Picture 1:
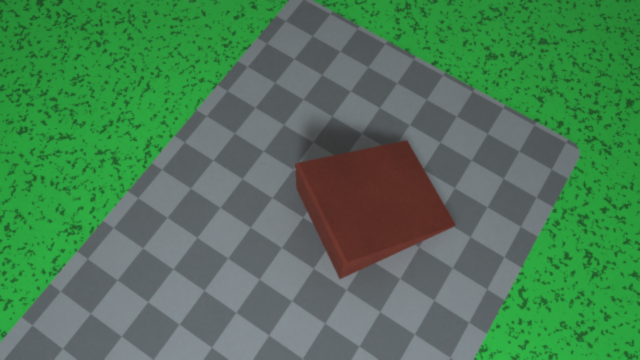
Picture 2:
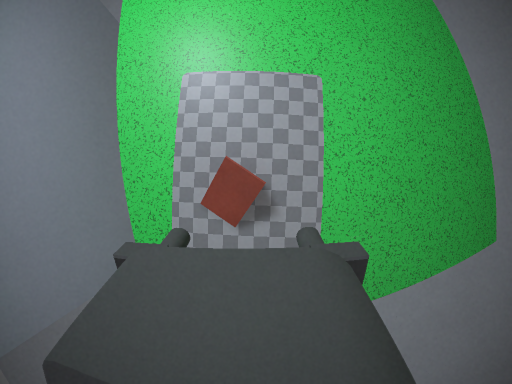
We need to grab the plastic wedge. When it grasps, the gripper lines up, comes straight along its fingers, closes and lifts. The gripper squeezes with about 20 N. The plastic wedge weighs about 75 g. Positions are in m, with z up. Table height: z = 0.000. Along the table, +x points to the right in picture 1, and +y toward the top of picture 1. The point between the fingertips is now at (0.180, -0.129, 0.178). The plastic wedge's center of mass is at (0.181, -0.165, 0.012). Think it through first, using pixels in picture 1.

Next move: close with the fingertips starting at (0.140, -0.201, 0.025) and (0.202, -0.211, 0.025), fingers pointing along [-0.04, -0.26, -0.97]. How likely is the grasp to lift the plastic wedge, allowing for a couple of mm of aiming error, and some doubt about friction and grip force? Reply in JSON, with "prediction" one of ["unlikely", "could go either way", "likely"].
Open fingertips: (282, 266) and (407, 287)
Their height above the table: 0.025 m
Way in: clear.
The fingers overlap it by 0.013 m from their tips.
They meet a corner or a slope.
That's too steep for friction to hold.
Answer: {"prediction": "unlikely"}
